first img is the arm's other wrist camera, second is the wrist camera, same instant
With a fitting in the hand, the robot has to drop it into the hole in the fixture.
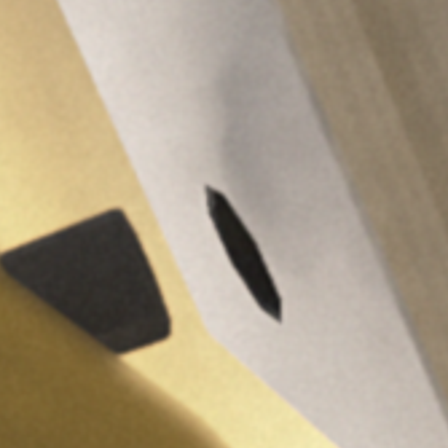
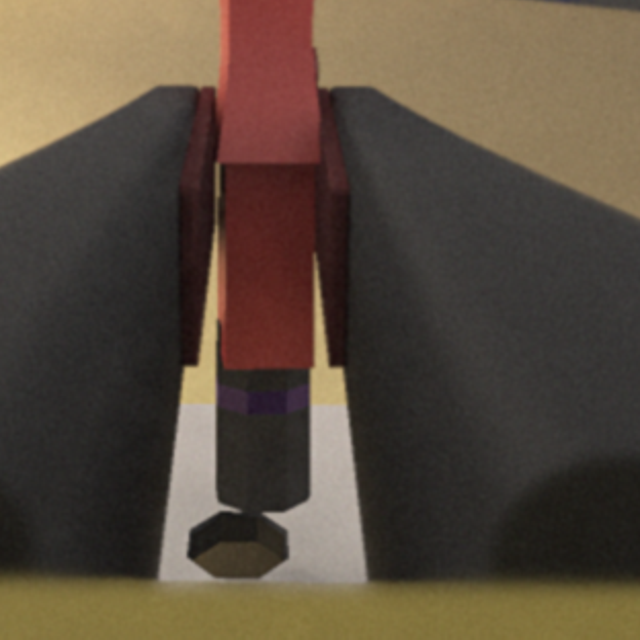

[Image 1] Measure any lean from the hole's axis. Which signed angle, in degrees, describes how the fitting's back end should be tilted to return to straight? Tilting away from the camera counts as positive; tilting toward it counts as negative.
-13°

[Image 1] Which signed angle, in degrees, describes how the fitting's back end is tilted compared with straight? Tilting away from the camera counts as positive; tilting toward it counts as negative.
+13°

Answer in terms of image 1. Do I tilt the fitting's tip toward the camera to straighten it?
No.

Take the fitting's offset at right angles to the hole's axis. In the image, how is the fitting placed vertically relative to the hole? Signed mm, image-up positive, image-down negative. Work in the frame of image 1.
+2 mm

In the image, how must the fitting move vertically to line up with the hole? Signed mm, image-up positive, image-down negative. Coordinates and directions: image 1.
-2 mm

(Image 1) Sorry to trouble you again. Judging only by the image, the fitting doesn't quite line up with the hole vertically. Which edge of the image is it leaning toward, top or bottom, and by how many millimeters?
Top, 2 mm

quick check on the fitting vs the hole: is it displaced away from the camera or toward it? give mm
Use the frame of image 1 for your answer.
toward the camera, 3 mm

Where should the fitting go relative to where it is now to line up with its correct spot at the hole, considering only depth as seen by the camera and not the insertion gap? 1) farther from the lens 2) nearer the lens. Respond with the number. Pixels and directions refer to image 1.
1

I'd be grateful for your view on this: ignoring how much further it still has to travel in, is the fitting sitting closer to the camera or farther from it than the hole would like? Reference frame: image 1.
closer

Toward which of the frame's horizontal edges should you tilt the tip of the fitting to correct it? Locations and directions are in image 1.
Toward the top edge

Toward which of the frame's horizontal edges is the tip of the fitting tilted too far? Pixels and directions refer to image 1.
Toward the bottom edge

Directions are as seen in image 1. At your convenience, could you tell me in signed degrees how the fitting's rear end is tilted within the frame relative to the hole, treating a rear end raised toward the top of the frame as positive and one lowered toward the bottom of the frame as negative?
+5°
